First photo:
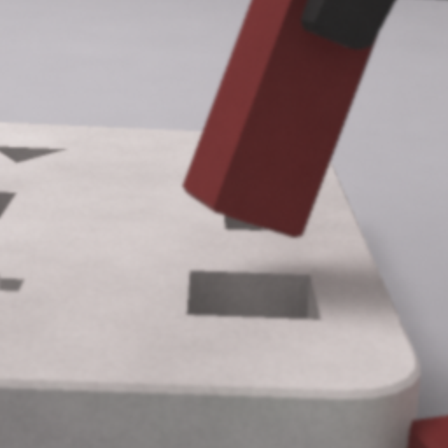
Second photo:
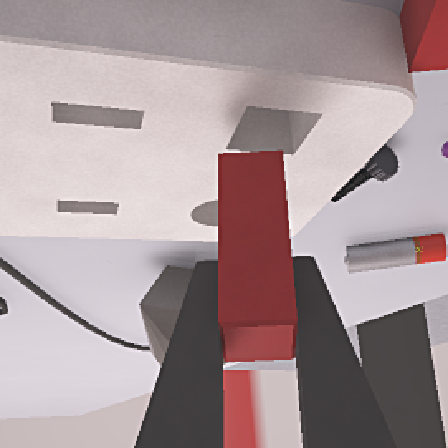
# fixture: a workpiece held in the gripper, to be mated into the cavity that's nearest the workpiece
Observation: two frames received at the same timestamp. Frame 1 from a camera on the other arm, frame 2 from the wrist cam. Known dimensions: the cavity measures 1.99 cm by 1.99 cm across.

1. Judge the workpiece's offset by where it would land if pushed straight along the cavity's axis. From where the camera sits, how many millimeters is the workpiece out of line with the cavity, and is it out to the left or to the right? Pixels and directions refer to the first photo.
2.7 mm, to the left

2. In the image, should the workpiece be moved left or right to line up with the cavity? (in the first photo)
Right

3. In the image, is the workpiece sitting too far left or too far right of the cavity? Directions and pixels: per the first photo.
Left

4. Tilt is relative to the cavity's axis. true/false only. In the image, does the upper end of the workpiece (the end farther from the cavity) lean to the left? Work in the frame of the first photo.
false

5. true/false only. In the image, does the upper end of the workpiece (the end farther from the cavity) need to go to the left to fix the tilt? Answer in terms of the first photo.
true

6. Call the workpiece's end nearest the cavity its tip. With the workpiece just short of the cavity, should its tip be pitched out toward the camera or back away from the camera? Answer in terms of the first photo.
Back away from the camera

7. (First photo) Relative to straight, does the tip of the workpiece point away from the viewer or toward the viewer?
toward

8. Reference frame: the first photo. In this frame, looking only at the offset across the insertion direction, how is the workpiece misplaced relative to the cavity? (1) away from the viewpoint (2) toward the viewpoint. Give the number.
1

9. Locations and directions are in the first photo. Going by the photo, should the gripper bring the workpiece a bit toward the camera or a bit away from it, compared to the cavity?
A bit toward the camera, 6.0 mm.
